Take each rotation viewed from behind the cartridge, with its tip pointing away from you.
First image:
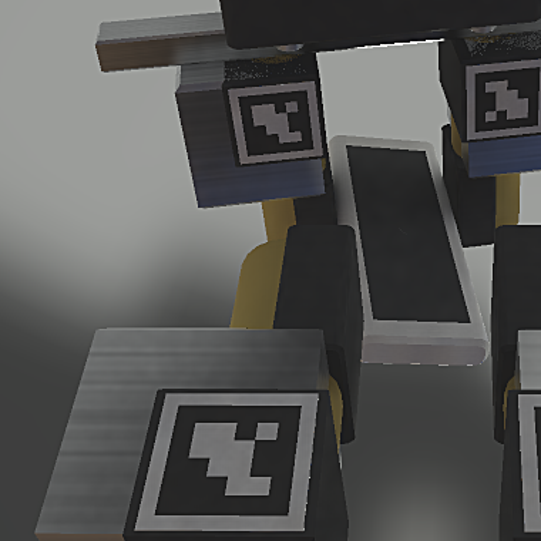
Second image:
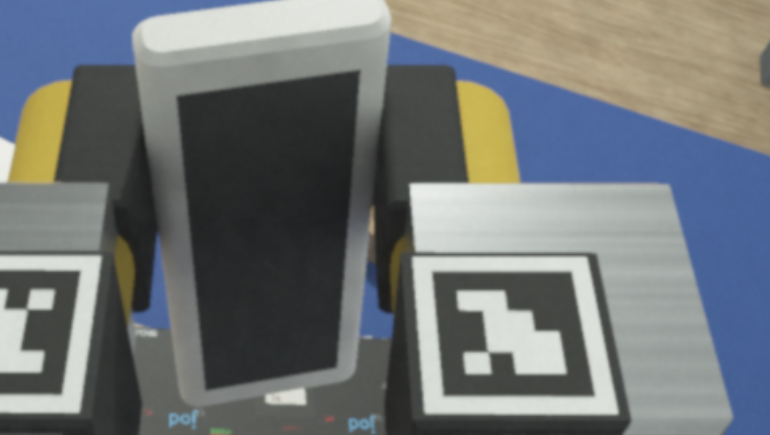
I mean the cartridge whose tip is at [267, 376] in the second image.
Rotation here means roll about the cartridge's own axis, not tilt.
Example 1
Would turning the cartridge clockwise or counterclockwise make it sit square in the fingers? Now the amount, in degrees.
12 deg clockwise
